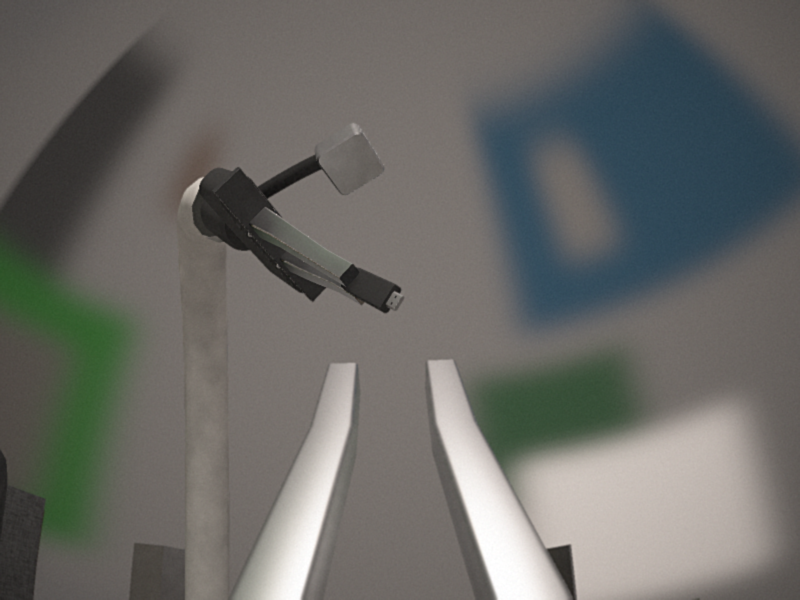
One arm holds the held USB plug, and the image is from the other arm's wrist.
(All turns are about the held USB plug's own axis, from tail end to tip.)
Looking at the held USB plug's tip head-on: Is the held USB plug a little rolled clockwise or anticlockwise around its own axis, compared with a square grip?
anticlockwise

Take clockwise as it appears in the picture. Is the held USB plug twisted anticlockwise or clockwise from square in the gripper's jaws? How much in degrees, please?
13 degrees anticlockwise

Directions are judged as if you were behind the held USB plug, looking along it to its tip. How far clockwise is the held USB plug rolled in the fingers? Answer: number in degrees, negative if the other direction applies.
13
